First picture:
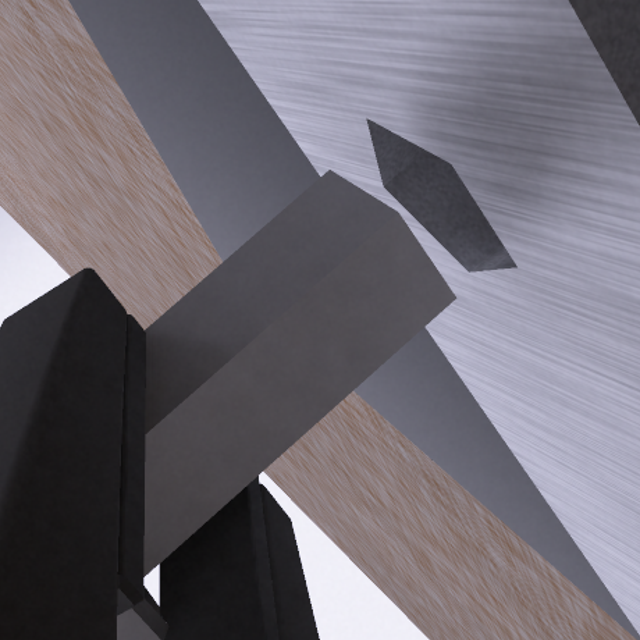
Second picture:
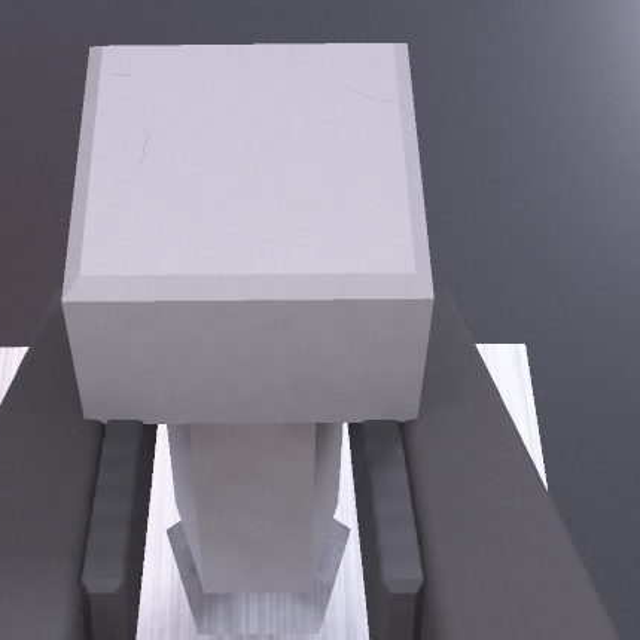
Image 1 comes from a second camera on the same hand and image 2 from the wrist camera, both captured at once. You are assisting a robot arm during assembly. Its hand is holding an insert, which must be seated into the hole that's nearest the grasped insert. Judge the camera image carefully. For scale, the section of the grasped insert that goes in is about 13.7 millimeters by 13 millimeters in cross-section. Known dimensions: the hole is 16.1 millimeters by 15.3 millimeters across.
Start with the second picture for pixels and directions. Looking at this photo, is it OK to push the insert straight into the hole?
Yes. It's lined up and straight, so slide it straight in.
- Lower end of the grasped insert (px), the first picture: (389, 241)
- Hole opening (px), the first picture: (436, 202)
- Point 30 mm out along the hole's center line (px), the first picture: (141, 461)
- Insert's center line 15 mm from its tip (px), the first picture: (243, 369)
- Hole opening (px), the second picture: (258, 557)
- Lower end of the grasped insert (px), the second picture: (256, 527)
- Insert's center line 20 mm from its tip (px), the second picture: (253, 395)
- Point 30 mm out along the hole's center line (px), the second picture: (254, 359)
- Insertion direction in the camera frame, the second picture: [0.01, 0.65, 0.76]
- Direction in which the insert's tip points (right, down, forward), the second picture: [0.01, 0.65, 0.76]
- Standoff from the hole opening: 4.6 mm
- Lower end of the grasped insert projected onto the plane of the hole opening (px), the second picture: (257, 552)
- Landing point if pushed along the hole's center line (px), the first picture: (433, 202)
